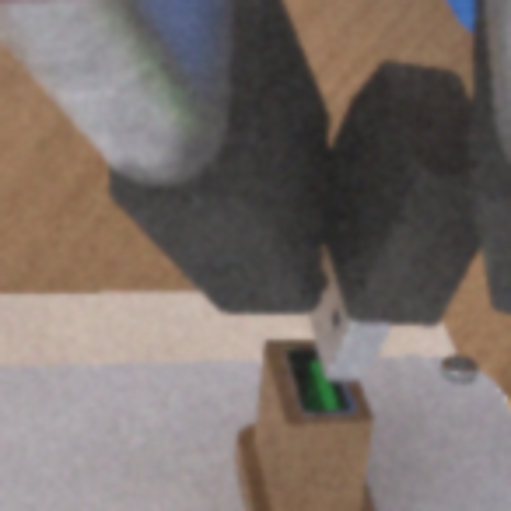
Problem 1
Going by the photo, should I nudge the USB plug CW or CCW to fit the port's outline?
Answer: Nudge it 6° CW.
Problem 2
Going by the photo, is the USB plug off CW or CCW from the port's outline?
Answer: It's off 6° CCW.
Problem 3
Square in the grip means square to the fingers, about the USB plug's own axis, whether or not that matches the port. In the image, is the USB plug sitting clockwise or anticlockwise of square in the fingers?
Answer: anticlockwise
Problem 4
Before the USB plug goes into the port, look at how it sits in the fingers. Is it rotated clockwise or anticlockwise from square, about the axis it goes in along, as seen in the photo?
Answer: It's rotated anticlockwise from square.
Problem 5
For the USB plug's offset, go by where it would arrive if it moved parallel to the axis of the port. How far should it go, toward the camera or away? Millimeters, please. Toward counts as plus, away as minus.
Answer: -4 mm
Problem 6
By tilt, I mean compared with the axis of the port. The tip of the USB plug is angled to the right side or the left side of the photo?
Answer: It is angled to the left side.
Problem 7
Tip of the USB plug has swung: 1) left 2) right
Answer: 1
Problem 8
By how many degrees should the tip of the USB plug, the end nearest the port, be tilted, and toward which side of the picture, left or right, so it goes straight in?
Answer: 14° to the right
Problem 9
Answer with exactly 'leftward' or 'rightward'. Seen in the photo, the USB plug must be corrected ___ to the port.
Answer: leftward
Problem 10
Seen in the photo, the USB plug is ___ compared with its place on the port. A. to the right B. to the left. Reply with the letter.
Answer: A
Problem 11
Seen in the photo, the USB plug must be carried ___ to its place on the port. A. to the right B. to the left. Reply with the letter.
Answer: B
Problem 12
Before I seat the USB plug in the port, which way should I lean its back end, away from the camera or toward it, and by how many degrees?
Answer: Away from the camera, by 13 degrees.
